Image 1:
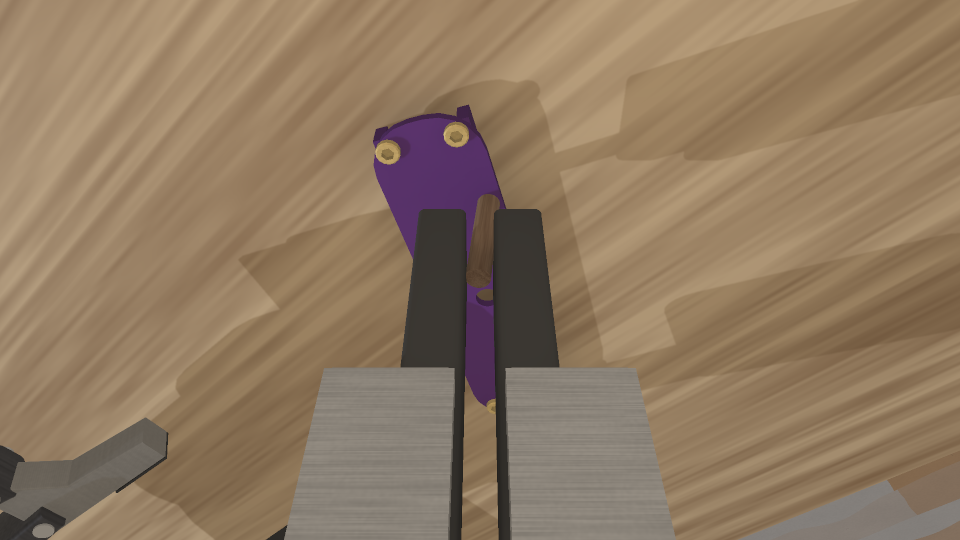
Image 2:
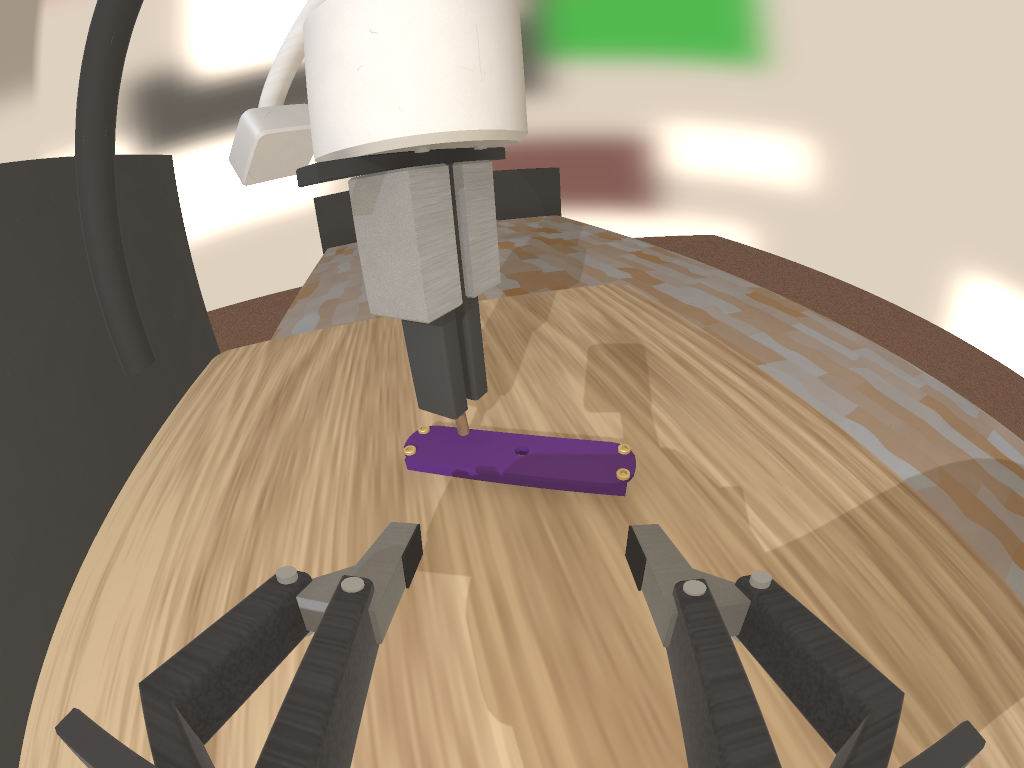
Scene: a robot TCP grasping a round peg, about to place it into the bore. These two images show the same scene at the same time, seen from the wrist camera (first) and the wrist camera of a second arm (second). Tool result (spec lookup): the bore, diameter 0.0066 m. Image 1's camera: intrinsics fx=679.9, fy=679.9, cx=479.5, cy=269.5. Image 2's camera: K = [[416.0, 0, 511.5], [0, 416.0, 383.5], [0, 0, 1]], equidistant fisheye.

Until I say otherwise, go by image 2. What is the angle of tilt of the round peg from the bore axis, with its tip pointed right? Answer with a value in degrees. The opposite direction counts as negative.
3
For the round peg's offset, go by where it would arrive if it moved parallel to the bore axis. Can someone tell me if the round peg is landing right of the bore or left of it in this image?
It's landing left of it.
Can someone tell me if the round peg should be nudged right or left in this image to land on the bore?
It should be nudged right.
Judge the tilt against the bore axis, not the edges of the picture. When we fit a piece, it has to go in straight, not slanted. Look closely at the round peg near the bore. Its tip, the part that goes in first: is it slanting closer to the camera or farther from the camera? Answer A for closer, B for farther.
B
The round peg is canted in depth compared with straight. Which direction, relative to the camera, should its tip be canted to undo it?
Toward the camera
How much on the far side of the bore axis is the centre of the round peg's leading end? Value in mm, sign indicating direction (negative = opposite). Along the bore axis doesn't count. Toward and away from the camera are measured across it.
18.9
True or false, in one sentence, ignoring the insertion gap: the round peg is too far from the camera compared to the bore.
True, it is too far from the camera.
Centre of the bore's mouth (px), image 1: (487, 297)
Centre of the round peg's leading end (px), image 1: (488, 203)
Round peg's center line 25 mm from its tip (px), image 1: (479, 267)
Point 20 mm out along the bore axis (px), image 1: (488, 349)
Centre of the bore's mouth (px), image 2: (521, 450)
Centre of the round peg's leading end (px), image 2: (463, 431)
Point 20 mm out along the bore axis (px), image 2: (519, 414)
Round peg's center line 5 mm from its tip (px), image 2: (462, 424)
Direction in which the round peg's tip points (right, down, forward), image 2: [0.10, 0.81, 0.57]
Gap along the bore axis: 0.4 mm
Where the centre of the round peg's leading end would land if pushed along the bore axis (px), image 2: (464, 432)
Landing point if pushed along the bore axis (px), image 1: (488, 202)
